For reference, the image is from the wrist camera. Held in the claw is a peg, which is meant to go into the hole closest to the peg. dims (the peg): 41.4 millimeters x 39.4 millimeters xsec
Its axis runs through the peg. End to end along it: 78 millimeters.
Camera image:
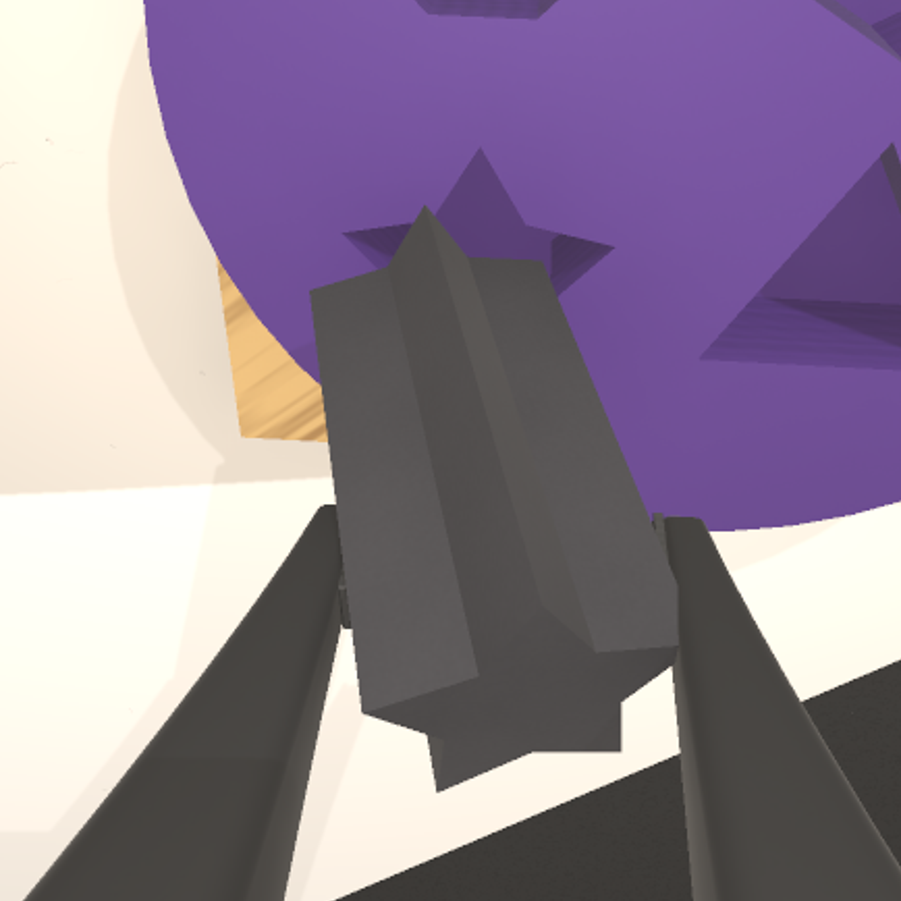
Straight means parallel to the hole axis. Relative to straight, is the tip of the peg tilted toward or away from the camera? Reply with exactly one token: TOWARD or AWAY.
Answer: TOWARD

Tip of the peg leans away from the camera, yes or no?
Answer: No

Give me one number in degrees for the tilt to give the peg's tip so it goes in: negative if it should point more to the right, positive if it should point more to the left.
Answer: -17°

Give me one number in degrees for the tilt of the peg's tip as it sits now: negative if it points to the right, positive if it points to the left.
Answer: +17°

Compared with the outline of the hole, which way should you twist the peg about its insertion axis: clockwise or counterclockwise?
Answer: Twist it clockwise.

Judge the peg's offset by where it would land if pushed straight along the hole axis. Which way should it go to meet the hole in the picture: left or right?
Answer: Right

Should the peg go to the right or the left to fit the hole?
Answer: It should go to the right.

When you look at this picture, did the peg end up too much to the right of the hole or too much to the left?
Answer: left
